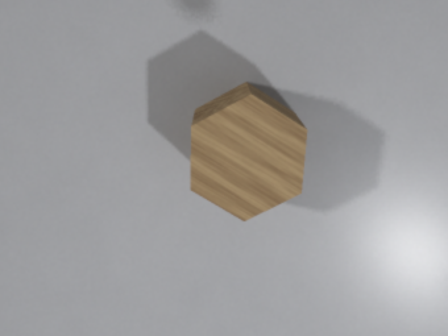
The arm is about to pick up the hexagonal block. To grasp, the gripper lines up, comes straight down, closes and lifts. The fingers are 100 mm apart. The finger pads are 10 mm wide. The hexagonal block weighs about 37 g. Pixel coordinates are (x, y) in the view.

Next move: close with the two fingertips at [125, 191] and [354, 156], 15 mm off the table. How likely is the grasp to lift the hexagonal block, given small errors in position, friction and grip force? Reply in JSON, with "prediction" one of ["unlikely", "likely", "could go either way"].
{"prediction": "could go either way"}
